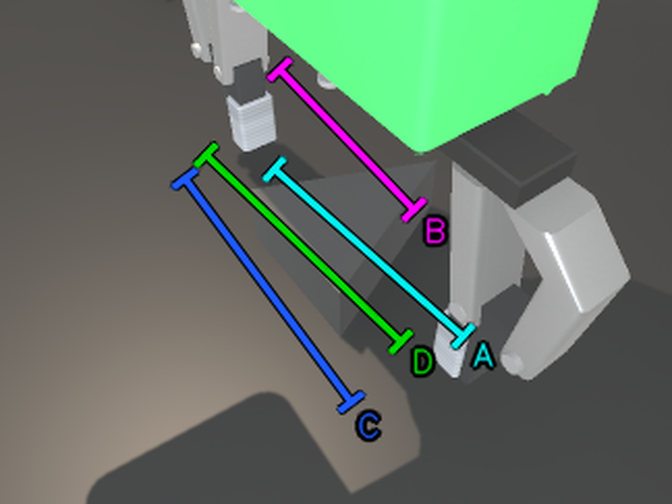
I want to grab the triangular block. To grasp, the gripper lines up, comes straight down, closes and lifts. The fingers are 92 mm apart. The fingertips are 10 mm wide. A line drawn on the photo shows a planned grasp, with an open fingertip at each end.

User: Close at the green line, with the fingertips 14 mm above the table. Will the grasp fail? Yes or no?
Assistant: No
